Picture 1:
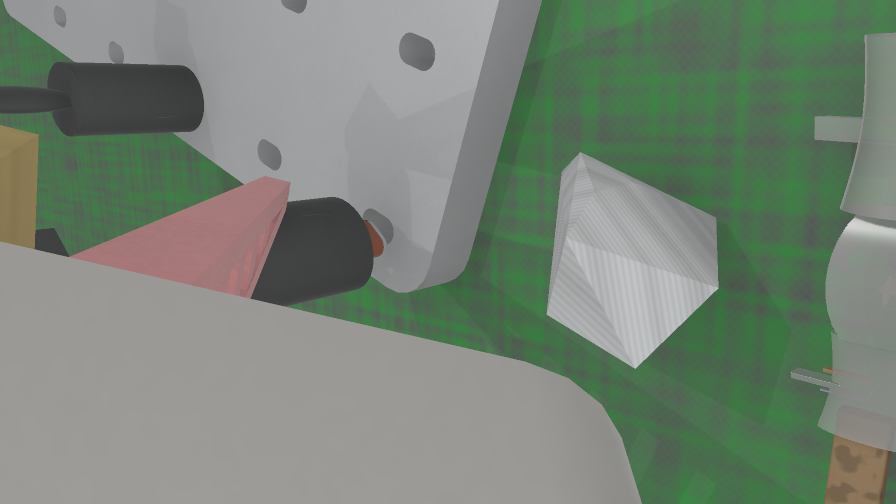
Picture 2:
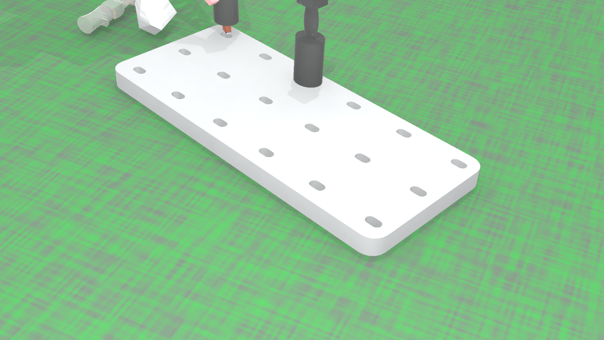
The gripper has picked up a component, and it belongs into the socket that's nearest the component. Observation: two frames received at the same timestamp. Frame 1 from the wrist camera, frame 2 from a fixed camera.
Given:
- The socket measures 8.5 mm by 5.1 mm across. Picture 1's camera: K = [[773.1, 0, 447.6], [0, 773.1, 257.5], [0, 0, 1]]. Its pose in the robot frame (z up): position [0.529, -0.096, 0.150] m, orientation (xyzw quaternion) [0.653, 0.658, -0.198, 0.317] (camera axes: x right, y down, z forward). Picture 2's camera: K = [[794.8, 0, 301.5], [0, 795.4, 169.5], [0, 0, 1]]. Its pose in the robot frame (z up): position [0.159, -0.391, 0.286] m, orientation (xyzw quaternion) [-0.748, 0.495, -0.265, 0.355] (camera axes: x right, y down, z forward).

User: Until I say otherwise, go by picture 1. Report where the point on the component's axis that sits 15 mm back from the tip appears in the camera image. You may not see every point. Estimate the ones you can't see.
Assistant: [308, 249]

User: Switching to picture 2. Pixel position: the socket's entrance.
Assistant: [226, 35]

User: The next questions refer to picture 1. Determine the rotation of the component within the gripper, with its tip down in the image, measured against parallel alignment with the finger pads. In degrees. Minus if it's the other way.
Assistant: 1

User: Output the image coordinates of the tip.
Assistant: [374, 237]

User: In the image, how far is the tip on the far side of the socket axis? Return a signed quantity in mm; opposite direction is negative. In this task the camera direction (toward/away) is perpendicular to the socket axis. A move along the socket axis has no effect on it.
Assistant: -0.2

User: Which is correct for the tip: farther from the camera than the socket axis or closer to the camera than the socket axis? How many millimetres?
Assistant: 0.2 mm closer

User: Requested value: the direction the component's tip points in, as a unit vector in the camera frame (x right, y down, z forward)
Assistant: [0.65, -0.15, 0.74]

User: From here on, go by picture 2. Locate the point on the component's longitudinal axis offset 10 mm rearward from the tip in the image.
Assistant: [226, 16]

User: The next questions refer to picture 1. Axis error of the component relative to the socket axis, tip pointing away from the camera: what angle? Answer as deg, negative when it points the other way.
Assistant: 2

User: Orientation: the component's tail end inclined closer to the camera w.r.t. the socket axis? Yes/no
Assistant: yes

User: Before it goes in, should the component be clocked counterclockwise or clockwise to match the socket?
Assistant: counterclockwise

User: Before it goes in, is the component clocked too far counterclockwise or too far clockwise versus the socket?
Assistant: clockwise

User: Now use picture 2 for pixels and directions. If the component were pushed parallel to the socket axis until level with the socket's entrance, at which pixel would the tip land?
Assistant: [227, 33]

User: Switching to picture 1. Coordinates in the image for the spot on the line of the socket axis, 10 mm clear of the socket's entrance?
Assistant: [334, 233]

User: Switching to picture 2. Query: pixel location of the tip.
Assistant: [227, 31]

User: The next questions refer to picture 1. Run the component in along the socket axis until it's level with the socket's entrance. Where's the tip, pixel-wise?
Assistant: [380, 236]

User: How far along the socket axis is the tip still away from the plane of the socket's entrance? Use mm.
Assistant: 1.3 mm

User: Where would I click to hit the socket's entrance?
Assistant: [377, 226]

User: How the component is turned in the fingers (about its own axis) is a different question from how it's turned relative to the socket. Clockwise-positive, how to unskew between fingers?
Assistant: -19°

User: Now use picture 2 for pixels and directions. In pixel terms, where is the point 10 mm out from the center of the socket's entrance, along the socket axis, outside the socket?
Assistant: [226, 20]
